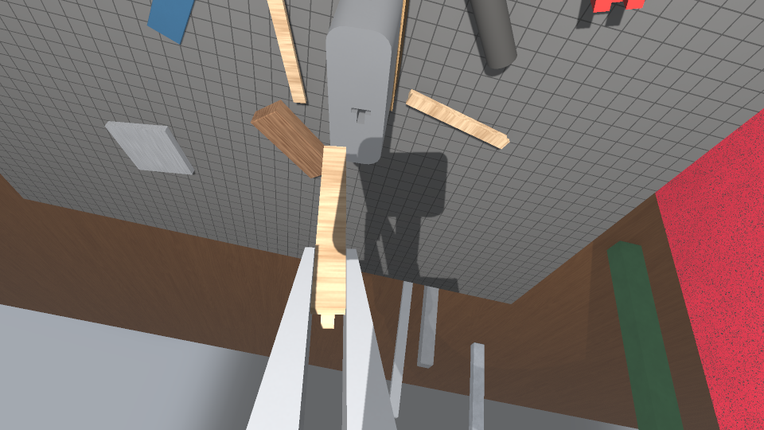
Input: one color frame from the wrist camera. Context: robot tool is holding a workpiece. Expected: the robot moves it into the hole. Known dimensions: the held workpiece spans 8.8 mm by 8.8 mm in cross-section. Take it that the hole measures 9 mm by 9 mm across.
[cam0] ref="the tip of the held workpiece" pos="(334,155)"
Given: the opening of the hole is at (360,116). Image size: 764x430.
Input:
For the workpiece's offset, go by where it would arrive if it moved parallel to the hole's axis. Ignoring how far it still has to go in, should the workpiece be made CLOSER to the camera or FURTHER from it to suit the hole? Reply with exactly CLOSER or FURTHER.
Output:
FURTHER
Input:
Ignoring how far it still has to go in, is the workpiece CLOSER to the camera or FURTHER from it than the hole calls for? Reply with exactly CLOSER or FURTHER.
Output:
CLOSER
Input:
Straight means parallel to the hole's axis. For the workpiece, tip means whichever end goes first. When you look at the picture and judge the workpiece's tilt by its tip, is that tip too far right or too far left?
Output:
The tip is too far left.
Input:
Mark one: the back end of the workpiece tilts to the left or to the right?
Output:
right
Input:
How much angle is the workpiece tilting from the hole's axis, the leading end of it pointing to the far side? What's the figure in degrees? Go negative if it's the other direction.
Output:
18
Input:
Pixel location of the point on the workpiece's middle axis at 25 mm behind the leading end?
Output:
(333,193)
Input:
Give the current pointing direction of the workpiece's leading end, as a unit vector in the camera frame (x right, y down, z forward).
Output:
[-0.06, -0.65, 0.76]
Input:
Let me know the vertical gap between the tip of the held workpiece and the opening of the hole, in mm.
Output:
31.8 mm
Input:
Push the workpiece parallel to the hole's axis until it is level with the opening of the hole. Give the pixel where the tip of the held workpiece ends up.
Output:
(349,102)
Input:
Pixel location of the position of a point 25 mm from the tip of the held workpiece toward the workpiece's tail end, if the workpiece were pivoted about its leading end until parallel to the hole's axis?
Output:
(320,206)
